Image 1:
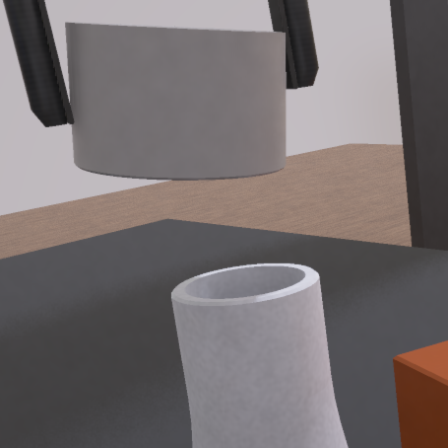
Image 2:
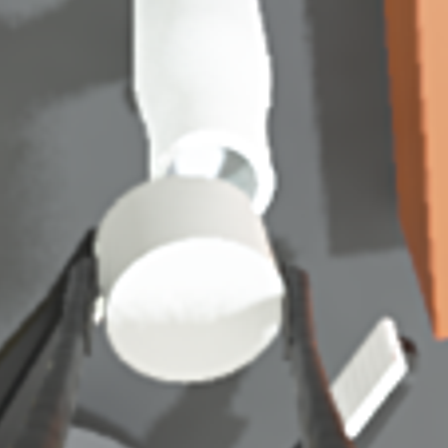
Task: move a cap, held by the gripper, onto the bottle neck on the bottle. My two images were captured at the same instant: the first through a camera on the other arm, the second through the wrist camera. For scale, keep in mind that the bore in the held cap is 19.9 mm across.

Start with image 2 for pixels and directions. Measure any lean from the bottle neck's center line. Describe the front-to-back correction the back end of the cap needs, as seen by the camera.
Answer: Leaning toward the camera
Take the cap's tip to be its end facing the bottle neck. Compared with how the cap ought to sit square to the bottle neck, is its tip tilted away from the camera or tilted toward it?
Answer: Toward it
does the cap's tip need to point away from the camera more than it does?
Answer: yes
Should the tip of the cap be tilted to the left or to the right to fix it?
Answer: The tip should be tilted to the right.
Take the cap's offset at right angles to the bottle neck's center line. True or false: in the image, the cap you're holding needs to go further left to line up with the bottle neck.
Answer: False
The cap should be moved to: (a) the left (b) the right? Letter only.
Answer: b
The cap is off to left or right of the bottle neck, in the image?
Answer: Left
